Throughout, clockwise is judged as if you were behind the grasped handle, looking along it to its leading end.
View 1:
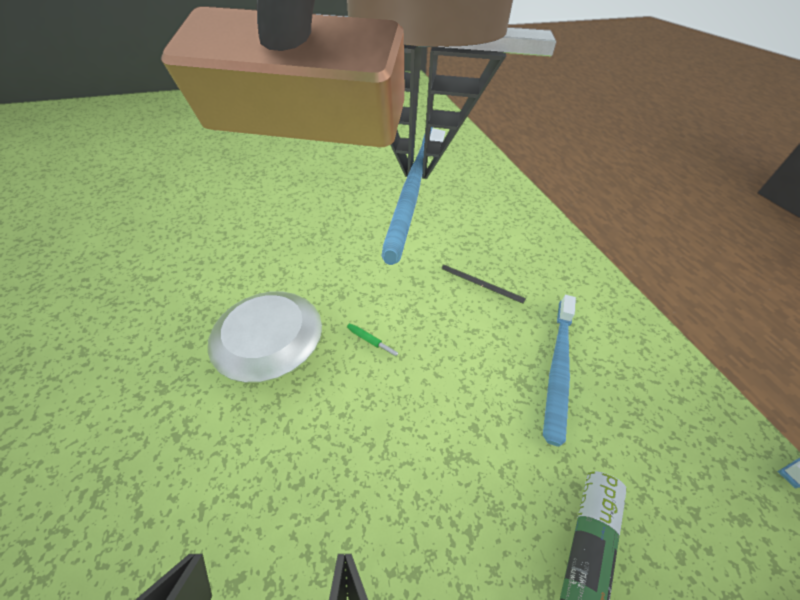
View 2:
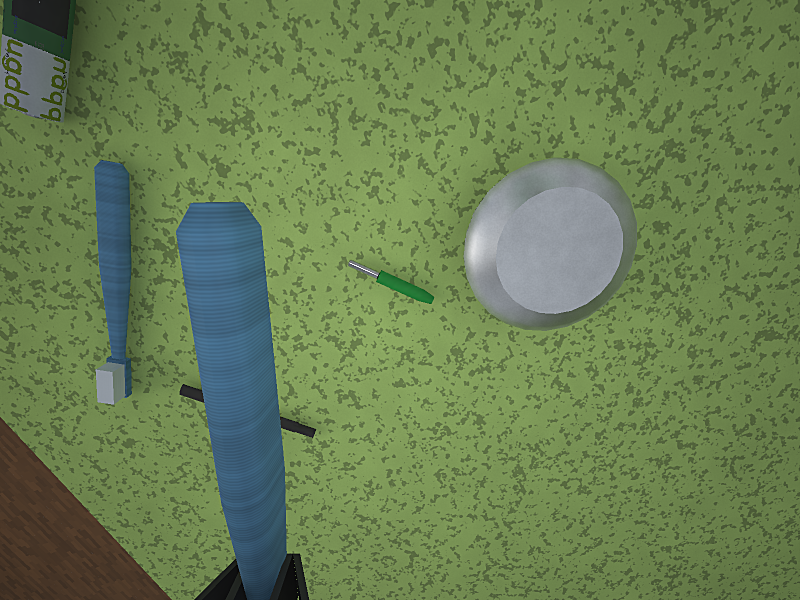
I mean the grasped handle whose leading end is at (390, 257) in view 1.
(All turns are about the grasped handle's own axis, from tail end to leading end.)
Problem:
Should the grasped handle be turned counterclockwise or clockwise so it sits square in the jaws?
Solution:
Clockwise

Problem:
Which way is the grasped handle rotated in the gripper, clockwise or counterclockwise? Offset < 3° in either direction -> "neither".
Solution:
Counterclockwise
